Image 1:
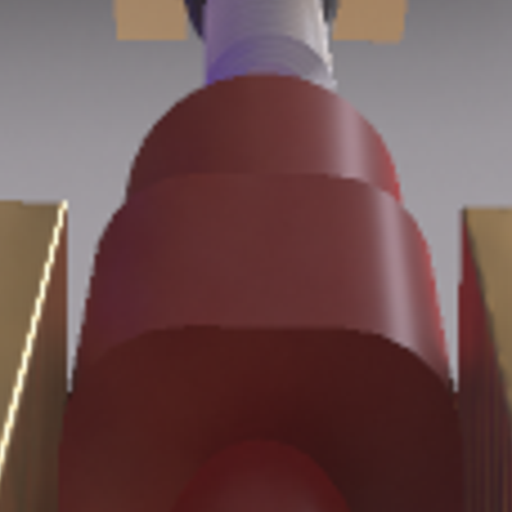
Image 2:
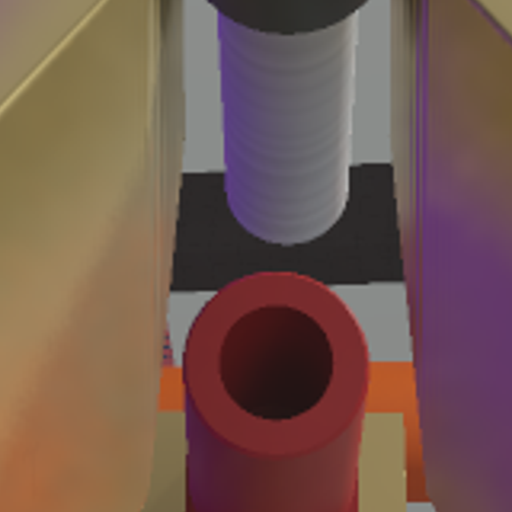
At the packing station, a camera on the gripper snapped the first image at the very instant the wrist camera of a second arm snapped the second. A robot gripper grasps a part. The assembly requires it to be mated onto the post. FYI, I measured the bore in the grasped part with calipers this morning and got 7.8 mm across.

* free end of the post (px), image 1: [269, 102]
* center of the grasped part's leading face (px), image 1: [263, 204]
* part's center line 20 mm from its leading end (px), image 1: [262, 338]
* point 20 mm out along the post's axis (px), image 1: [276, 199]
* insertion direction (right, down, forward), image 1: [0.00, -0.20, 0.98]
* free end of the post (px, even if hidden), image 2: [287, 194]
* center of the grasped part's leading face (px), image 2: [276, 361]
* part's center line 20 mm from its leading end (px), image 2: [272, 455]
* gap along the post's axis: 25.0 mm
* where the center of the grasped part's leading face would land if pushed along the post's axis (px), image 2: [274, 213]
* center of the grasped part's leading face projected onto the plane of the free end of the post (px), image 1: [256, 82]
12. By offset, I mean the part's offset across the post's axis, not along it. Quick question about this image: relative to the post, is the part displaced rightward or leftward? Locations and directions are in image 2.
It's displaced leftward.
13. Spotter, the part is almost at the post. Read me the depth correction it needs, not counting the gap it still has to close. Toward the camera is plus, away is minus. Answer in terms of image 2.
-1.1 mm
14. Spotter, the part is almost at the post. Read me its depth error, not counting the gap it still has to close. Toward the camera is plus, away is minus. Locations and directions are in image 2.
+1.1 mm
